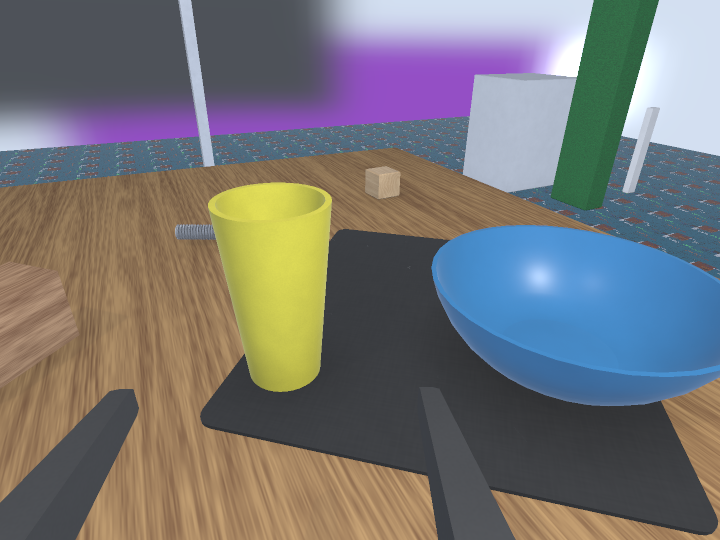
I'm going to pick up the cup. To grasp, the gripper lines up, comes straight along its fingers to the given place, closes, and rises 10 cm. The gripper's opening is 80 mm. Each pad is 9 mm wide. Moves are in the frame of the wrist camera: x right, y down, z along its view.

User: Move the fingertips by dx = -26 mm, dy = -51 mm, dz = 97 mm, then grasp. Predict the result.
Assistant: It slips out as the fingers close.
